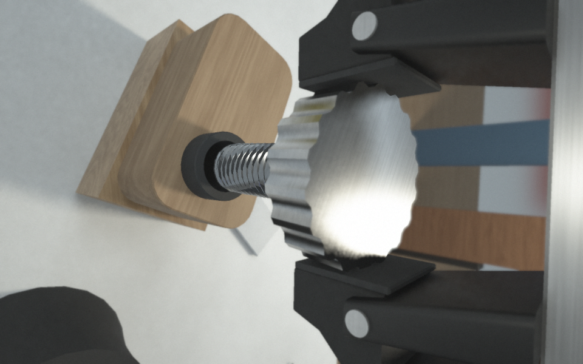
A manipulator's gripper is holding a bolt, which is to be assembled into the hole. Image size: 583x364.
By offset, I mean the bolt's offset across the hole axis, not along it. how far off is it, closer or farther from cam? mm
farther, 1 mm
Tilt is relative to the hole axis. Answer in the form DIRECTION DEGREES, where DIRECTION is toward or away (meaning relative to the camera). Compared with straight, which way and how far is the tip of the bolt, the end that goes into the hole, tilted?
away 4
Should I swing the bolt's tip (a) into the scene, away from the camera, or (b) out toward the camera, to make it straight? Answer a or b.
b
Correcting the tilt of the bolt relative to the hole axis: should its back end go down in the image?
No
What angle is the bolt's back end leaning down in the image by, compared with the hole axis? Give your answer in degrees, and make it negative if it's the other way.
3
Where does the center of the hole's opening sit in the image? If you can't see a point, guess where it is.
[226, 166]
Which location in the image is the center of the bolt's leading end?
[234, 167]
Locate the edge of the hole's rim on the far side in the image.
[247, 166]
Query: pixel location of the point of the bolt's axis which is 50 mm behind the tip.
[360, 177]
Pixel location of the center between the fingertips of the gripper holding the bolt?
[327, 175]
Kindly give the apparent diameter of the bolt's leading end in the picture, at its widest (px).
44 px
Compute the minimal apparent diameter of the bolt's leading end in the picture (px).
38 px
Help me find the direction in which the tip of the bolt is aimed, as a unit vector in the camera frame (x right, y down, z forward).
[-0.66, -0.08, 0.74]
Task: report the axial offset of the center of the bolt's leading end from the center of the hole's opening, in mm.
3 mm
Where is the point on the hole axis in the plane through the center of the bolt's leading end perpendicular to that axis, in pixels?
[232, 166]
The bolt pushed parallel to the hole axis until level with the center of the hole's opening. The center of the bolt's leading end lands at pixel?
[228, 167]
